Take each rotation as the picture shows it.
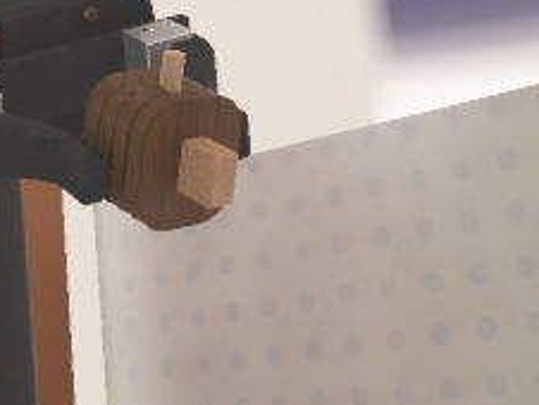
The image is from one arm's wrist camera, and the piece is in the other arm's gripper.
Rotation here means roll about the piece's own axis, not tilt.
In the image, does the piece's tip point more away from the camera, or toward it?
toward
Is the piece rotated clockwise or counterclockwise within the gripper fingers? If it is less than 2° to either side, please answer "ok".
clockwise
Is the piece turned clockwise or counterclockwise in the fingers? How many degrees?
clockwise, 11°
